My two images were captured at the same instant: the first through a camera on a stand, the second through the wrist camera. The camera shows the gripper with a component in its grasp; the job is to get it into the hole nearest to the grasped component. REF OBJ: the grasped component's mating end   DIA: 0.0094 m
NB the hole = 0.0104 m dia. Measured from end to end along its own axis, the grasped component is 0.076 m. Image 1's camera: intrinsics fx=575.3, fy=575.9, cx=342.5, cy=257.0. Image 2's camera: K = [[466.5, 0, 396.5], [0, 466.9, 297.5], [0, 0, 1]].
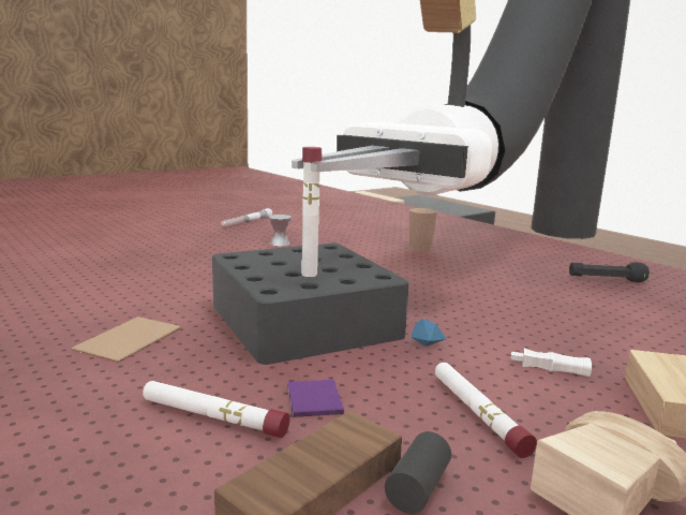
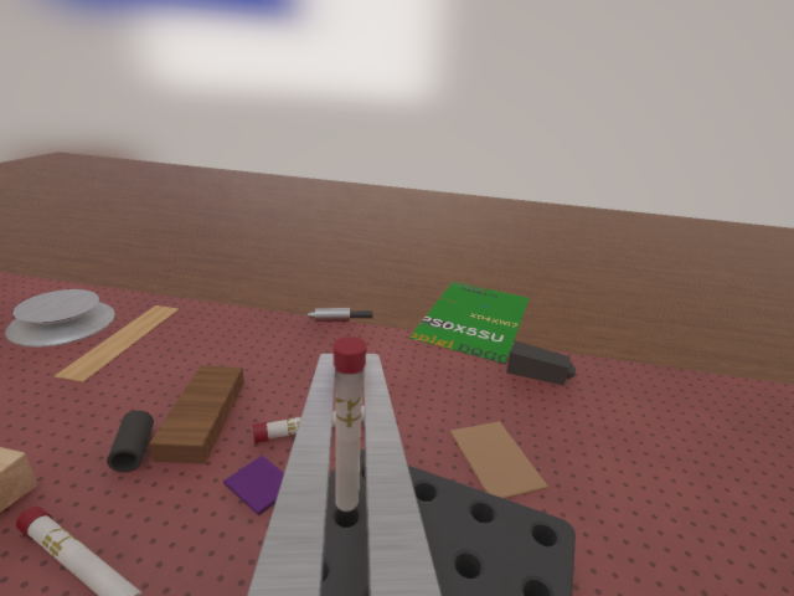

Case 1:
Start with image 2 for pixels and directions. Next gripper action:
It's lined up and straight, so slide it straight in.
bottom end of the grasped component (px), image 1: [309, 274]
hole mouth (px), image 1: [309, 286]
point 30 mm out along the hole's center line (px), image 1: [310, 238]
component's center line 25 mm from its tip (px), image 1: [310, 234]
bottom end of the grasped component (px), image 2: [346, 502]
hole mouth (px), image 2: [346, 515]
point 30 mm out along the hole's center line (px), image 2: [348, 462]
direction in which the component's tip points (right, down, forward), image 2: [-0.06, 0.90, 0.44]
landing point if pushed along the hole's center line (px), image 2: [346, 514]
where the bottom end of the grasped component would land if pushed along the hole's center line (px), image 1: [309, 286]
